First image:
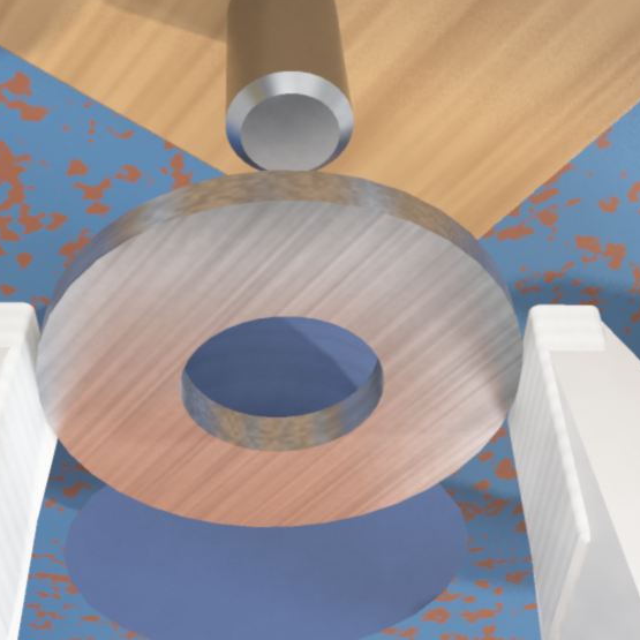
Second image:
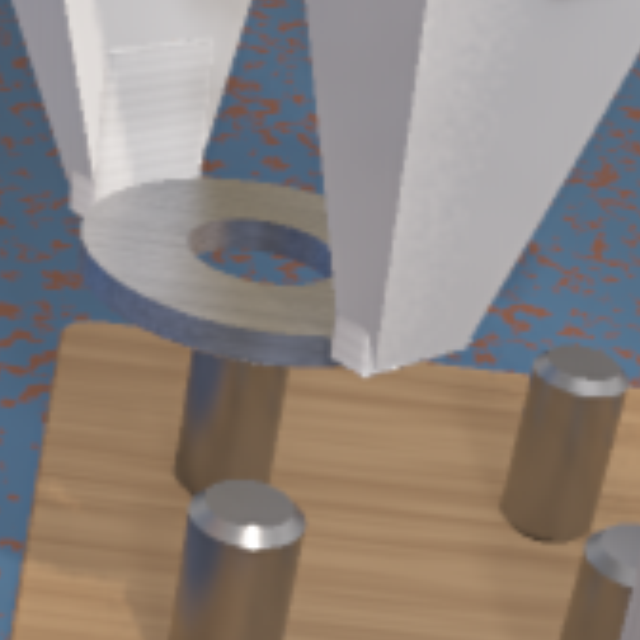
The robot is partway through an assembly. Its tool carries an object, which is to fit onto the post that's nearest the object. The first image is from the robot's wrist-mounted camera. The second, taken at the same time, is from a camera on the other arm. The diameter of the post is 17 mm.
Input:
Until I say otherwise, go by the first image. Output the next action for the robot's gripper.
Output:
Shift the object 2.5 mm right and 3.1 mm to the near side. Then guide it straight on.
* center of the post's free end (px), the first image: (290, 134)
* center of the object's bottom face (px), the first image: (280, 354)
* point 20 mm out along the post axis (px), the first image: (297, 237)
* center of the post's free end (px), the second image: (249, 503)
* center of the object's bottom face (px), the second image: (257, 282)
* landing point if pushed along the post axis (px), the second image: (222, 500)
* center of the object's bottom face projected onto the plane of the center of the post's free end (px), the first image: (272, 154)

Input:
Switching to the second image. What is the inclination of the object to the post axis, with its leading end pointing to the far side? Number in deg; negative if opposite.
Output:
-1

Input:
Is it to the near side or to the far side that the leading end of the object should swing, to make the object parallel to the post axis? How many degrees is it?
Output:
1 deg to the far side

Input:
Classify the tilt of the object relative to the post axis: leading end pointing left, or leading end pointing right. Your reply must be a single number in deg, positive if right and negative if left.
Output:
-1
